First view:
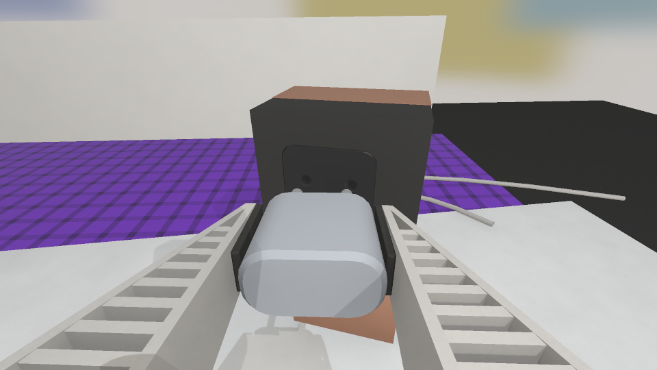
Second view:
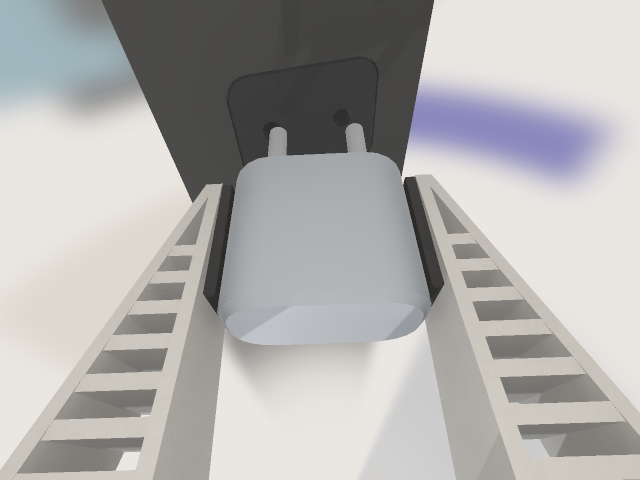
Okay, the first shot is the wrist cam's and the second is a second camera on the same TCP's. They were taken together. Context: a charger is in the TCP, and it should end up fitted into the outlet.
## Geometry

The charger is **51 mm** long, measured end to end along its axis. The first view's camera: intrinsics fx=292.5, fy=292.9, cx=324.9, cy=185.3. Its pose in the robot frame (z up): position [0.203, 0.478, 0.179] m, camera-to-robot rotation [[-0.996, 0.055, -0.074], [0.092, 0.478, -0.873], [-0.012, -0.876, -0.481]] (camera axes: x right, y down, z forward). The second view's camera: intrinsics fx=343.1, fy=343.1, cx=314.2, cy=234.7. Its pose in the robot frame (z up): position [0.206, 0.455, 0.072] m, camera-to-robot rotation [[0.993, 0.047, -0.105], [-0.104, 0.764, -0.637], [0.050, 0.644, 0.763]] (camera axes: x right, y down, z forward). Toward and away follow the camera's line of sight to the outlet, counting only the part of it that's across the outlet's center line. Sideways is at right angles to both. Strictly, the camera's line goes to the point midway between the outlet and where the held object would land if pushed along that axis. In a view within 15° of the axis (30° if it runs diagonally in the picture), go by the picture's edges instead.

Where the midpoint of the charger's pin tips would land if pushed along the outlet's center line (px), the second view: (310, 119)
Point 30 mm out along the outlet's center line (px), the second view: (340, 200)
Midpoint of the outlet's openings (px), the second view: (307, 124)
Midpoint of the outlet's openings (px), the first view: (327, 183)
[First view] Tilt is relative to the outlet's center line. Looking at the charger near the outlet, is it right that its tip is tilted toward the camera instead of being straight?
No
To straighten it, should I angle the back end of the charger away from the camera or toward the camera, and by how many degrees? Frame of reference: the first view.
Away from the camera, 10 degrees
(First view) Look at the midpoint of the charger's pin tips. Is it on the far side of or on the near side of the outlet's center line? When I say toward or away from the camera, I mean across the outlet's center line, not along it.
Far side
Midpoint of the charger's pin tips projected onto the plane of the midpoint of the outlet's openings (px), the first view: (325, 186)
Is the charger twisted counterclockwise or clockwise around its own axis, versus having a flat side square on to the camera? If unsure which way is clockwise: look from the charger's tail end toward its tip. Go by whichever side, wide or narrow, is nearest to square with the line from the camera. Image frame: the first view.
Counterclockwise
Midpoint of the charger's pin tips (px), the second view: (316, 131)
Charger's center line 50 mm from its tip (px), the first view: (312, 287)
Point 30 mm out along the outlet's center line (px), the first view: (304, 227)
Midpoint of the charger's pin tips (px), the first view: (321, 193)
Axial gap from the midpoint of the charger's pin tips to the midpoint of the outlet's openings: 5.8 mm
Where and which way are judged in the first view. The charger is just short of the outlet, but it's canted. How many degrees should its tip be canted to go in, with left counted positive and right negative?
-10°
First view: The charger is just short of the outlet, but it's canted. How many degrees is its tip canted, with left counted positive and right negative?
+10°
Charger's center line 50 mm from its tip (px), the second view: (324, 321)
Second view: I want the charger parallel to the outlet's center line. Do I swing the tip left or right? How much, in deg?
Left, 14°
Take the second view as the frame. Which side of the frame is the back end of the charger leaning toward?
Left
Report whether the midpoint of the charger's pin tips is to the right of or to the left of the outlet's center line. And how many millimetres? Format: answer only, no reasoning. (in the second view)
Right, 1.3 mm
